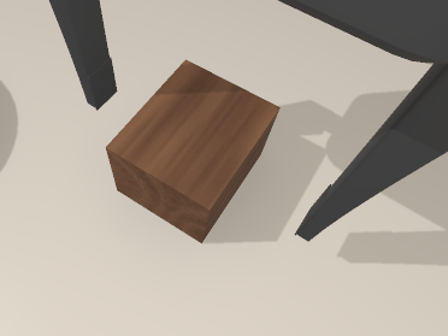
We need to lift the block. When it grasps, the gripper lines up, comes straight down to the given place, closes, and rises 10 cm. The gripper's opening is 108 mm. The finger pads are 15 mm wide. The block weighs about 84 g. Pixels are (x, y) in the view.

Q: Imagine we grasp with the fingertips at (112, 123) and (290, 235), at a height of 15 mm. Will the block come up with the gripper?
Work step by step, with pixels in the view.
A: Way in: clear.
The fingers overlap it by 26 mm from their tips.
Width at the pads: 53 mm
Once gripped, the pads press on it head-on.
Weight: about 84 g
Center of mass: (193, 151), 8 mm horizontally from the middle of where it's gripped
The pads can hold that.
Answer: Yes
